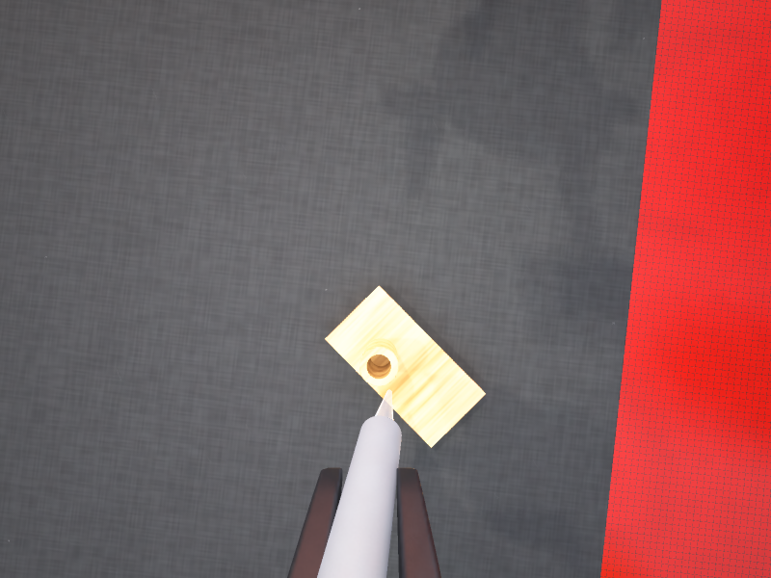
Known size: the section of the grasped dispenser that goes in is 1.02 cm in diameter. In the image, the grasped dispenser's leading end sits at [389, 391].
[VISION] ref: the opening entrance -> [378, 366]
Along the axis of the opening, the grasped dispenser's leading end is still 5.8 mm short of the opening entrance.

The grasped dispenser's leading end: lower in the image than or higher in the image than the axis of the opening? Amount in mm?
lower, 10.7 mm
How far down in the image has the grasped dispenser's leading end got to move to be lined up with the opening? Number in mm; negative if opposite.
-10.7
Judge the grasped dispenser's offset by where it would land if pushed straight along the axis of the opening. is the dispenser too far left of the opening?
no
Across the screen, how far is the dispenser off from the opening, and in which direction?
5.2 mm to the right
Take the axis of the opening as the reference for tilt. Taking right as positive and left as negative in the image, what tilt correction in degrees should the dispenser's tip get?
-6°
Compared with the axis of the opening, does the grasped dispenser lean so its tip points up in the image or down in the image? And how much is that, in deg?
up, 14 deg
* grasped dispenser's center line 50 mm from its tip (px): [374, 465]
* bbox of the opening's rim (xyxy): [366, 354, 391, 378]
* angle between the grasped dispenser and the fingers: 19 deg
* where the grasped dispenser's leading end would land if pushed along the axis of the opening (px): [389, 388]
